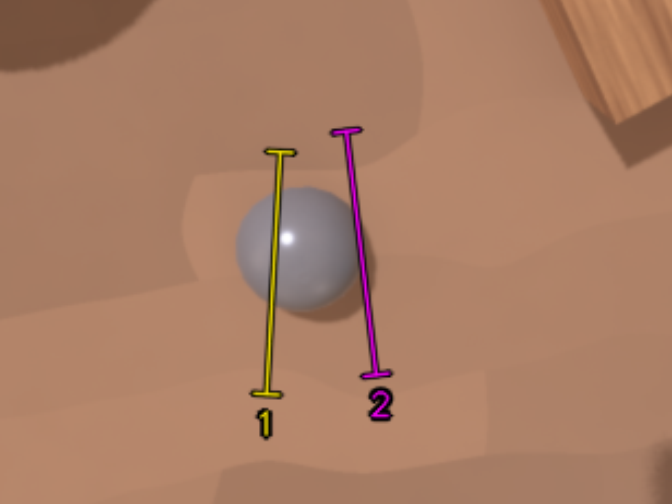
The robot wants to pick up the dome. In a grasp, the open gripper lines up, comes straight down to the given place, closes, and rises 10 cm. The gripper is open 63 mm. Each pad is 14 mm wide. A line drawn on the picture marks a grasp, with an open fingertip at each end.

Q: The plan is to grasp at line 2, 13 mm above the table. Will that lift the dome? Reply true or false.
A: false
